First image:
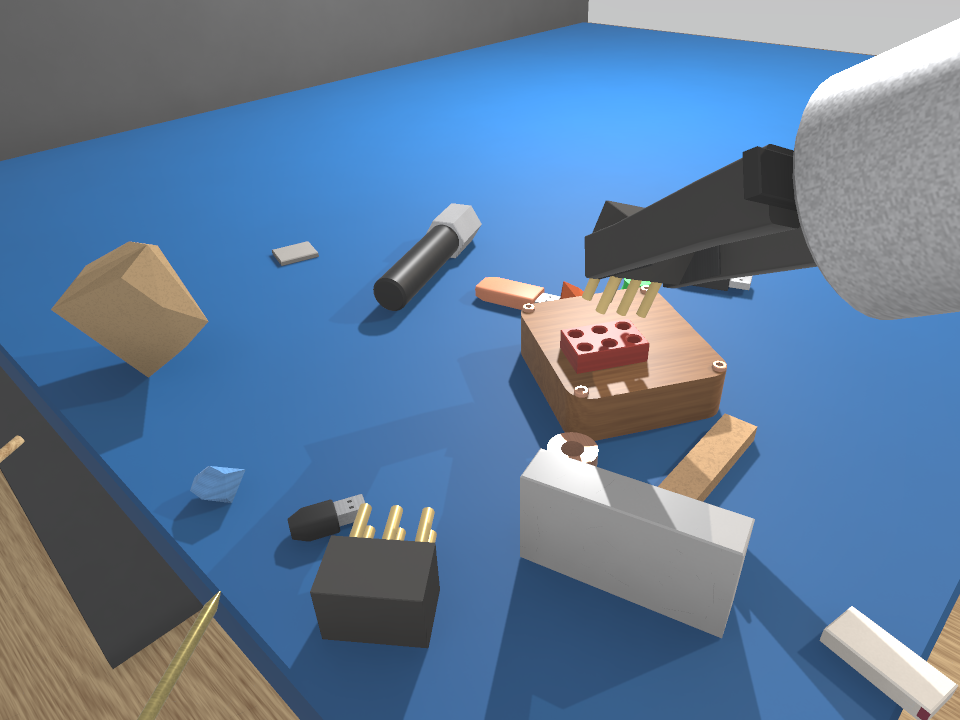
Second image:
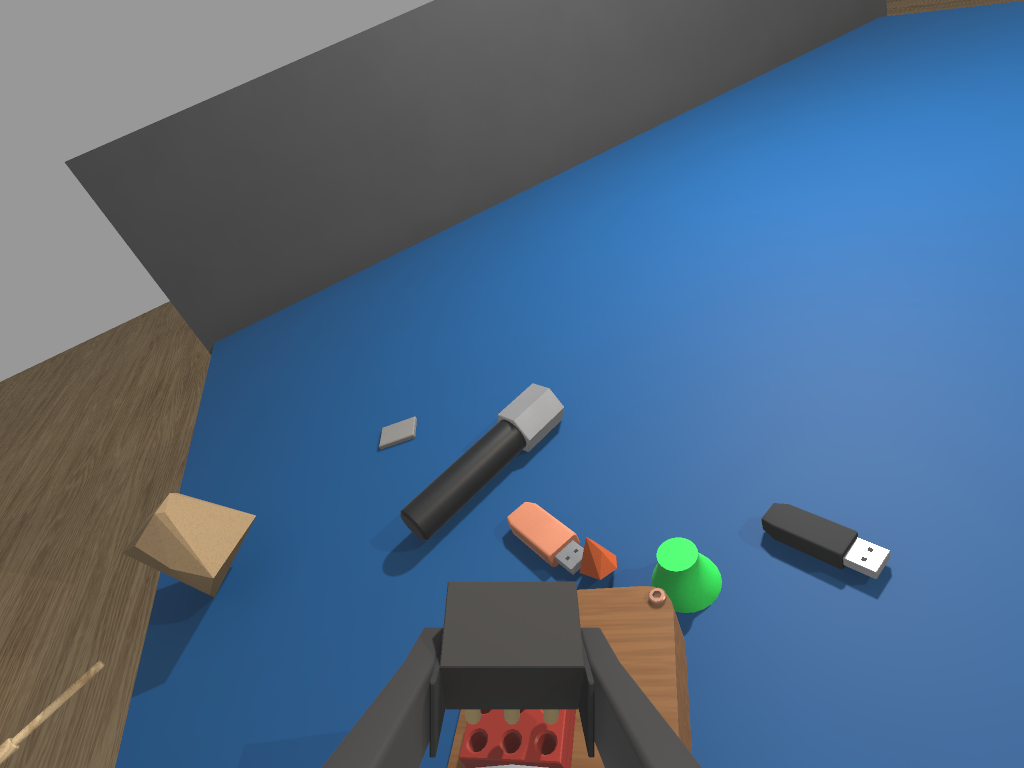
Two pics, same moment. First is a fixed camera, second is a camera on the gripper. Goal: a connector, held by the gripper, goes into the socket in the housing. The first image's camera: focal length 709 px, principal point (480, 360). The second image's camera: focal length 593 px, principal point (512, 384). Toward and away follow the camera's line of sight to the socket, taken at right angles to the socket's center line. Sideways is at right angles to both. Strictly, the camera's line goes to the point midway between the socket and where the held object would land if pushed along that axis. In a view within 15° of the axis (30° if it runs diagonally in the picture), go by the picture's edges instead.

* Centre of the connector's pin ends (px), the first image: (613, 306)
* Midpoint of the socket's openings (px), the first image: (604, 336)
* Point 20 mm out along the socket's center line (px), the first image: (607, 298)
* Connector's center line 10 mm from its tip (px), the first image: (622, 287)
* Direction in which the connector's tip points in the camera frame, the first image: [-0.31, 0.83, 0.47]
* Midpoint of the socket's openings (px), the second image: (513, 722)
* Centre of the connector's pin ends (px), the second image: (512, 696)
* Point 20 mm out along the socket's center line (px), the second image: (492, 692)
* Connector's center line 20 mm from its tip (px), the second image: (512, 665)
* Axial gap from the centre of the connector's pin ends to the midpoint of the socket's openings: 14 mm
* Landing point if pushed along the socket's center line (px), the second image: (526, 717)
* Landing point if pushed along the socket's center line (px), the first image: (611, 332)
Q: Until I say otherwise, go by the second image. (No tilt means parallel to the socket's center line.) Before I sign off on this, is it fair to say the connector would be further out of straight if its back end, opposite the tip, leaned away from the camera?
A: No
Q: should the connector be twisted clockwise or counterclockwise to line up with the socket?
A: clockwise
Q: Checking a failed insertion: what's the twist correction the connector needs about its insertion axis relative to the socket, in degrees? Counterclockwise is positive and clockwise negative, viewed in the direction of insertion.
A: -9.9°
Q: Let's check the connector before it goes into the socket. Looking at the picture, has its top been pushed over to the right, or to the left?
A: Right
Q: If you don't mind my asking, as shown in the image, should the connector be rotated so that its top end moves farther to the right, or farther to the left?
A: Its top end should move 14.2° farther to the left.
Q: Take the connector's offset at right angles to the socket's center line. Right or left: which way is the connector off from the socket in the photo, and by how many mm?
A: Right, 4 mm
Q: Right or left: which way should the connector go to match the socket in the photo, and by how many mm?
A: Left, 4 mm
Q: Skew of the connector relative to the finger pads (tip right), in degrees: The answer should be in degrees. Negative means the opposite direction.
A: 0.0
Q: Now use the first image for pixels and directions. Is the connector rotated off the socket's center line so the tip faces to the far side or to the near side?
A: Near side
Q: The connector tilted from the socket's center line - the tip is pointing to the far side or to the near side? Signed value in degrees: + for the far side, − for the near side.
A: -8.7
